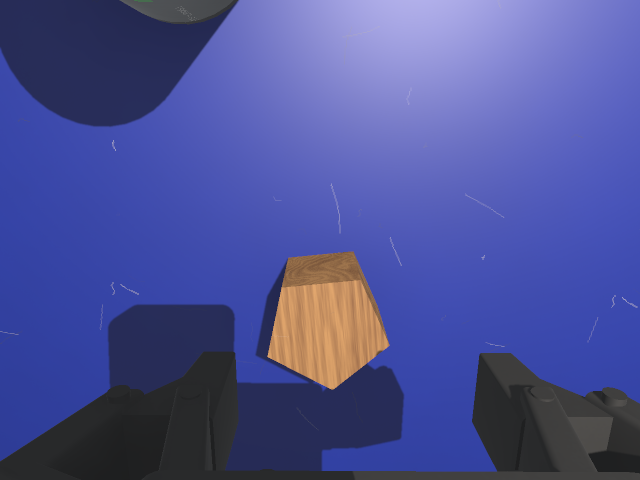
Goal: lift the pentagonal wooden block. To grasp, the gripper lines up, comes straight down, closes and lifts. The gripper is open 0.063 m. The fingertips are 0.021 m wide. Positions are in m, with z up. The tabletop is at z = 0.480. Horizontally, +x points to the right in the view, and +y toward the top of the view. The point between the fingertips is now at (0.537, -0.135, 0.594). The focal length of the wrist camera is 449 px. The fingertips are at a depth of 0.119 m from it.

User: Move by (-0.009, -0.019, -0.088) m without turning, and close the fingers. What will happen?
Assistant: It's held firmly, and lifts cleanly.

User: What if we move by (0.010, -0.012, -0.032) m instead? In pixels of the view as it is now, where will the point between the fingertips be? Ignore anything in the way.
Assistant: (376, 364)

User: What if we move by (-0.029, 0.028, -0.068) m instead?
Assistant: (270, 226)
